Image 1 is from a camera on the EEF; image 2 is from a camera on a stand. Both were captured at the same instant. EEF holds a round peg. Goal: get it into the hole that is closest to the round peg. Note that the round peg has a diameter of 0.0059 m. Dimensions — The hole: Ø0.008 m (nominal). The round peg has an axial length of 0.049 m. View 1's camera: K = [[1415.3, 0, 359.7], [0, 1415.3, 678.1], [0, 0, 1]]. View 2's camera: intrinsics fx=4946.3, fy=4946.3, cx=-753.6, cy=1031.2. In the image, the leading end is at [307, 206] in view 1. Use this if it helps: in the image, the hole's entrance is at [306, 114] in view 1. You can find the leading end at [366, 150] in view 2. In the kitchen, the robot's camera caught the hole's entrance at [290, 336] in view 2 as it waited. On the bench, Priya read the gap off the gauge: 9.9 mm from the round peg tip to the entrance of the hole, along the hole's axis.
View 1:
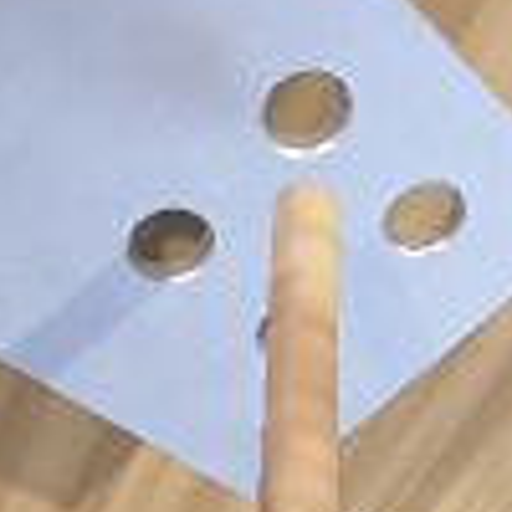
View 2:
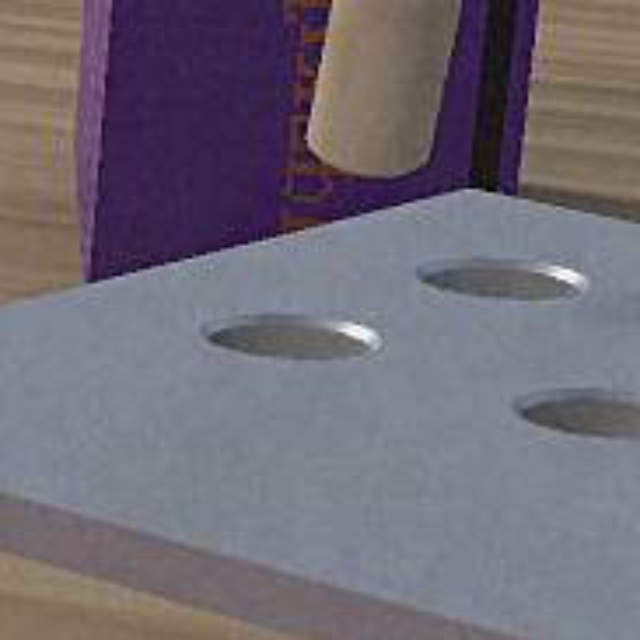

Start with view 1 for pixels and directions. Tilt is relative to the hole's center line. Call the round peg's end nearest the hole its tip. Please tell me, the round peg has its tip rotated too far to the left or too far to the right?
Too far to the right.
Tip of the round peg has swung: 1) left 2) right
2
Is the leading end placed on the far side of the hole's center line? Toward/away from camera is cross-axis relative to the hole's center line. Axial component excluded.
Yes
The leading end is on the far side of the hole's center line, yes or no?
Yes
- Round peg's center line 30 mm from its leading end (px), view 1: [299, 460]
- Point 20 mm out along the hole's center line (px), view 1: [366, 253]
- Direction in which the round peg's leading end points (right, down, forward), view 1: [0.00, -0.83, 0.55]
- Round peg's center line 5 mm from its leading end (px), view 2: [385, 56]
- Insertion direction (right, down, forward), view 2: [-0.01, 0.92, 0.39]
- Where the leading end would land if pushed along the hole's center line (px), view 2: [346, 349]
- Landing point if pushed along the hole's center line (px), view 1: [280, 140]
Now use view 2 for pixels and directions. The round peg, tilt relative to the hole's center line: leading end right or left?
Left
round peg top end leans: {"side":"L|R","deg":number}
{"side":"R","deg":5}
